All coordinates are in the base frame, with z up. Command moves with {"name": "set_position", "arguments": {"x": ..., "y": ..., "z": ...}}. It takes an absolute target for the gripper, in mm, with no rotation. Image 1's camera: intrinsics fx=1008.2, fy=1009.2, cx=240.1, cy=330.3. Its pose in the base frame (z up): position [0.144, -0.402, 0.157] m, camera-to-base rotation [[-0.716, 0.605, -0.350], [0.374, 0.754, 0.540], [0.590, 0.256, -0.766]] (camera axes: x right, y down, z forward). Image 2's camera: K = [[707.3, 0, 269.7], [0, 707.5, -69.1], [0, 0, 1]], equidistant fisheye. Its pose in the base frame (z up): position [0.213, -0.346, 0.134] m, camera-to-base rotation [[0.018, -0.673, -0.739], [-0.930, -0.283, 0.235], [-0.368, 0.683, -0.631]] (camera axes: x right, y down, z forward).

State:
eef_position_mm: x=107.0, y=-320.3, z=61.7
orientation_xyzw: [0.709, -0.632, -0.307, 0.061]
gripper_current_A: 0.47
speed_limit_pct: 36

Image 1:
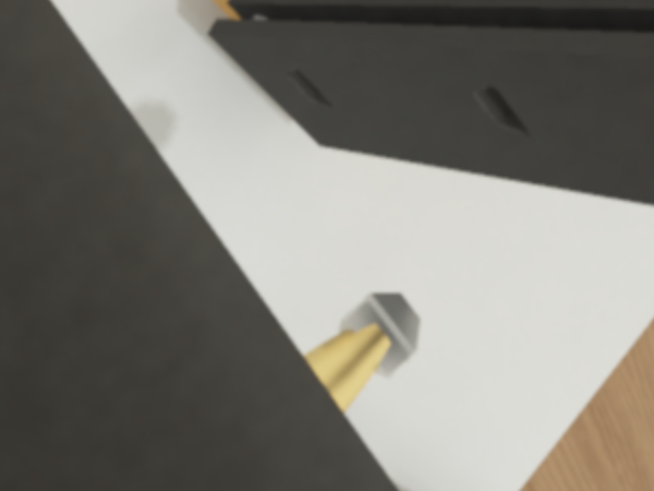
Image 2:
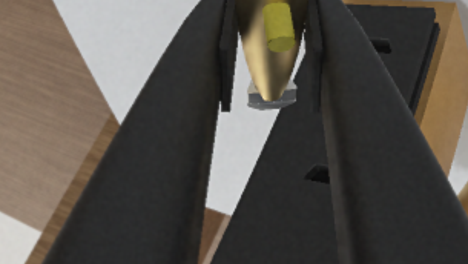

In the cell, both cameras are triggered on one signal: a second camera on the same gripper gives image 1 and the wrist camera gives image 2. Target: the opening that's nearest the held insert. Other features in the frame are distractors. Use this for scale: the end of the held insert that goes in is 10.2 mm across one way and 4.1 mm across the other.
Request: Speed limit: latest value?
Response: 36%
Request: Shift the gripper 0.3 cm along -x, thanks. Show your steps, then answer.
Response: Now at x=107.0, y=-320.3, z=61.7
Move by x=-3.0, y=0.0, z=0.0
x: 107.0 - 3.0 = 104.0
y: -320.3 + 0.0 = -320.3
z: 61.7 + 0.0 = 61.7
=> {"name": "set_position", "arguments": {"x": 104.0, "y": -320.3, "z": 61.7}}
